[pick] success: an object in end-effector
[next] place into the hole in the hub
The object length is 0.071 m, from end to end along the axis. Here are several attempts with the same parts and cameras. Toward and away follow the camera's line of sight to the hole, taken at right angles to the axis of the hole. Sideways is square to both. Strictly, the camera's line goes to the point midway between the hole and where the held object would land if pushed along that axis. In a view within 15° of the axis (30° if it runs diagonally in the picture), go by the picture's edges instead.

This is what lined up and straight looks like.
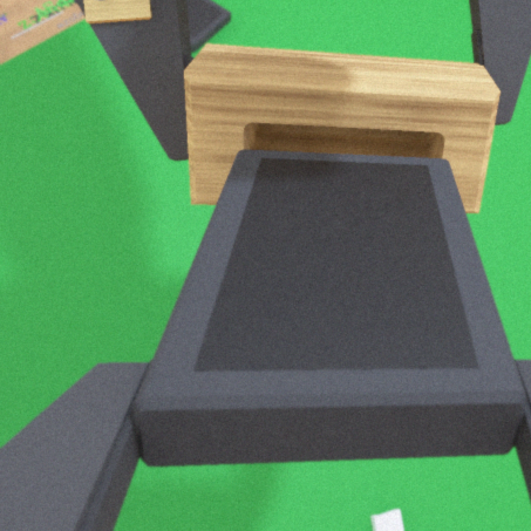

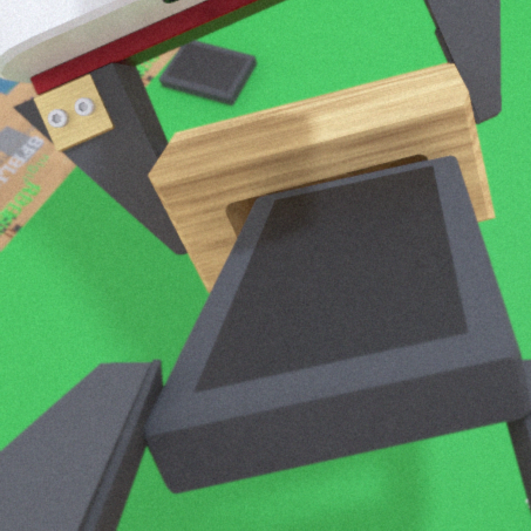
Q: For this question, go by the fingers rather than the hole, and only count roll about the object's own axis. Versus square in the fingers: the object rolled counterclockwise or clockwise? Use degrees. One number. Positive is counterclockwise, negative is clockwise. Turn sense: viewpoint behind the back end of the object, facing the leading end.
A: 18
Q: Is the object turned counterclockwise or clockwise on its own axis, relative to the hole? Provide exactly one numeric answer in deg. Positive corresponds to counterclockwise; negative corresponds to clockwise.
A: -2
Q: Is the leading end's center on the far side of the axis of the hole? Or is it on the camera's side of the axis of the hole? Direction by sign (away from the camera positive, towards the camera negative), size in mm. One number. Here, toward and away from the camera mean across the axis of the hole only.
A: -3
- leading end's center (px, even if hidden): (361, 196)
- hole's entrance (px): (332, 201)
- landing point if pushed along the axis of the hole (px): (360, 191)

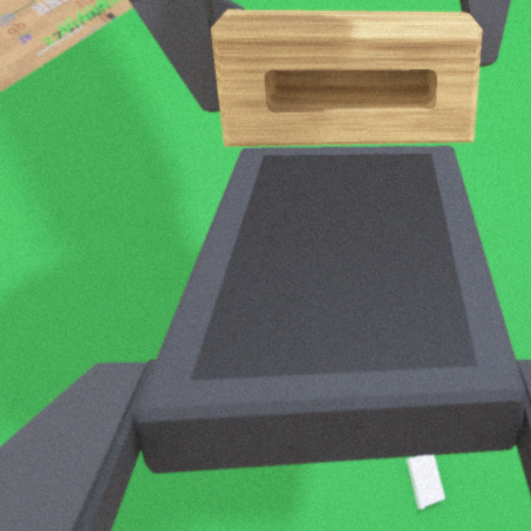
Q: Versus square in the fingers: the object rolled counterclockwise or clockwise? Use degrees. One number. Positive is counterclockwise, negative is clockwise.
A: 4
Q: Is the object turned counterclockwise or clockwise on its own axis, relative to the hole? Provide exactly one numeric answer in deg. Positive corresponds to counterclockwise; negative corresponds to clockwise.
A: 0
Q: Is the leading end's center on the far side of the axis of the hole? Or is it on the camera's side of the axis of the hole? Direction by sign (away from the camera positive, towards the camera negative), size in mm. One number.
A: 4
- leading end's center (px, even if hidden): (349, 166)
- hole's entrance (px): (352, 91)
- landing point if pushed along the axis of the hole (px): (350, 102)

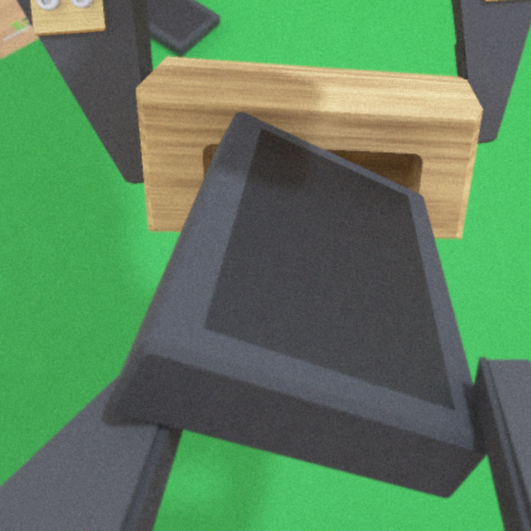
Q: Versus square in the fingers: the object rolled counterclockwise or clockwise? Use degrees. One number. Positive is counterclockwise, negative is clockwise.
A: -26
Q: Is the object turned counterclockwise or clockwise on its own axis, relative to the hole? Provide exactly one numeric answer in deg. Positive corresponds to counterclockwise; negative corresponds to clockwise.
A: -26
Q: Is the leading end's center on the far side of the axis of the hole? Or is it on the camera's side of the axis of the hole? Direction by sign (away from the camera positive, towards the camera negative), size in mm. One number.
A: -1
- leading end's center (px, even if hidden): (325, 174)
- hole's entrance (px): (315, 174)
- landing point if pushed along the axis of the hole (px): (325, 172)

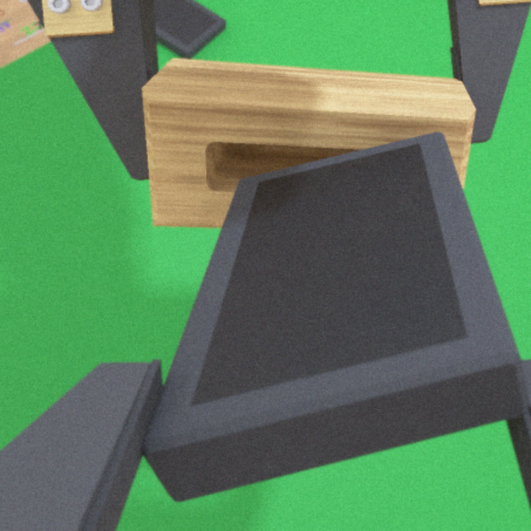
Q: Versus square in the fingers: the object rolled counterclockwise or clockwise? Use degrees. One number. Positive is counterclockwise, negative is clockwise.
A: 18
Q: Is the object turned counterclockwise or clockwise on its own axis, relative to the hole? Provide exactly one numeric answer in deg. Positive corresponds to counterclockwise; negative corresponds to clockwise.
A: 18
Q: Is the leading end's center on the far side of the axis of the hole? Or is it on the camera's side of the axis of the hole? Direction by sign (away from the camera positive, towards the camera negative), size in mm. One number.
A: -3
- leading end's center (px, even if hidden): (346, 174)
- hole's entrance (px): (313, 171)
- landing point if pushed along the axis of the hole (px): (347, 164)

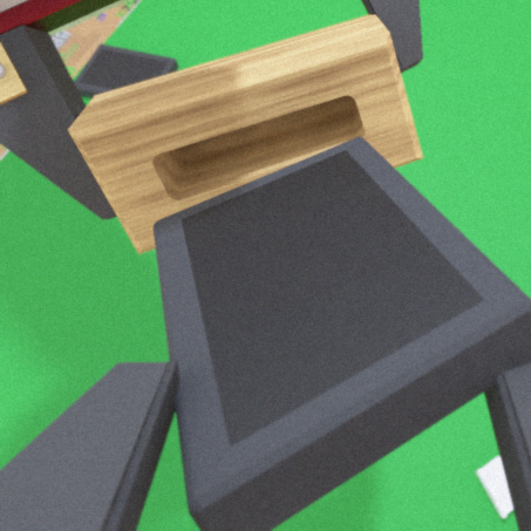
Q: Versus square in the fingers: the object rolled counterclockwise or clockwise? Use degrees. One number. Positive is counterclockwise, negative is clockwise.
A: 19
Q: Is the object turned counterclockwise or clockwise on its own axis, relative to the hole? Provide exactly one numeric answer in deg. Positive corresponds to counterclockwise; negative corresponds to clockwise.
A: -2
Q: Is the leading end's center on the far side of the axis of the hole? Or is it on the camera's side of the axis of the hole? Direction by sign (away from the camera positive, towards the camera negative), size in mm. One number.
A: 5
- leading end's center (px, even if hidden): (271, 195)
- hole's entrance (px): (263, 147)
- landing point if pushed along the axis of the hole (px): (271, 165)

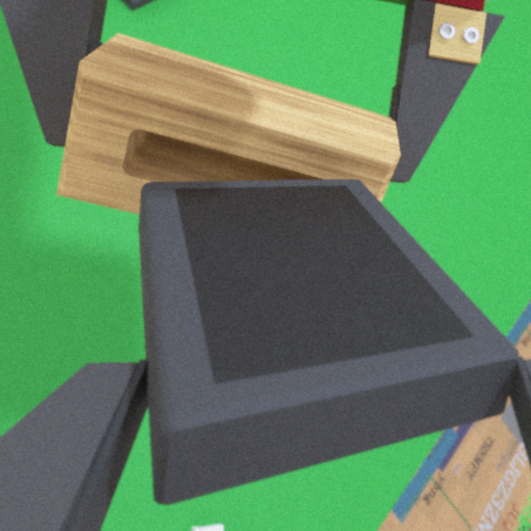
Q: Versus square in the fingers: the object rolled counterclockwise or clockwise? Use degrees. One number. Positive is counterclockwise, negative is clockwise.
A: -5
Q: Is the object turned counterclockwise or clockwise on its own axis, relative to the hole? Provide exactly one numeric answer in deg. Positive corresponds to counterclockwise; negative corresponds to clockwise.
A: 8
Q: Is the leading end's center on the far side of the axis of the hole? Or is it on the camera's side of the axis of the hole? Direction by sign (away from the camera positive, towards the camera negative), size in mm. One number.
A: -4
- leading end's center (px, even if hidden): (259, 202)
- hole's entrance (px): (232, 178)
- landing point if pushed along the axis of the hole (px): (267, 173)
